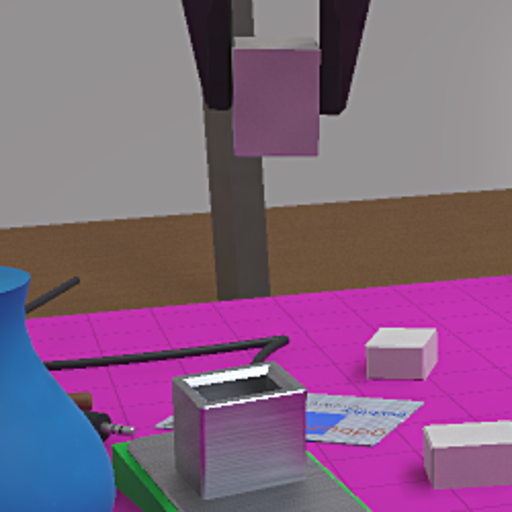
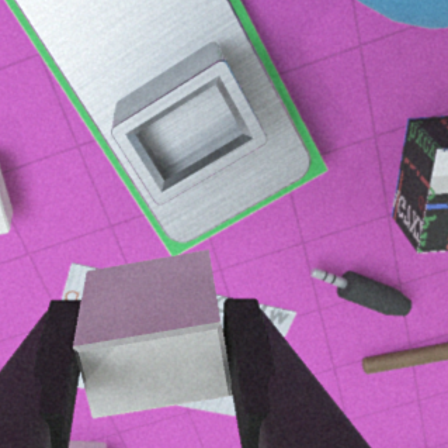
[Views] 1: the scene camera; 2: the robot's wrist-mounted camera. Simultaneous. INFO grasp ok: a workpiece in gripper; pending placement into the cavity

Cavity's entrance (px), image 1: (238, 383)
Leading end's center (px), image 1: (275, 151)
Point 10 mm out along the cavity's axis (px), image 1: (238, 351)
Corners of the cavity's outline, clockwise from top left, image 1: (191, 380), (266, 368), (286, 385), (210, 398)
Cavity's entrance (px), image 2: (189, 136)
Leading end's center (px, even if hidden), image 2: (154, 291)
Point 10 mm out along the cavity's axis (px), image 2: (191, 146)
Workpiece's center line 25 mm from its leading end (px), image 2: (154, 358)
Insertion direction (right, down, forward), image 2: [0.01, -0.48, 0.88]
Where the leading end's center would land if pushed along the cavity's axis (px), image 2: (153, 182)
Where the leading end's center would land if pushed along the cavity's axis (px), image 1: (275, 368)

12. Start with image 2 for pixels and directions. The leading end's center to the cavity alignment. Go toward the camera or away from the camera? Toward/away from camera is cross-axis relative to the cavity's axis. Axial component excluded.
Toward

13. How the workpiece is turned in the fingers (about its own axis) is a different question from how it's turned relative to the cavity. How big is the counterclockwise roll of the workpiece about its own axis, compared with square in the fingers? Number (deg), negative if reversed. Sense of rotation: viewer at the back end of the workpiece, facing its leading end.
10

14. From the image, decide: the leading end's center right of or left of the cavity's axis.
Left

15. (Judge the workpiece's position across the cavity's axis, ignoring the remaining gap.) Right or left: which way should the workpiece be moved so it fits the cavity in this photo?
right

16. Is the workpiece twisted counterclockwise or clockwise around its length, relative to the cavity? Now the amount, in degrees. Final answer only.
Clockwise, 21 degrees

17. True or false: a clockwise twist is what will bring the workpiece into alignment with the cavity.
False
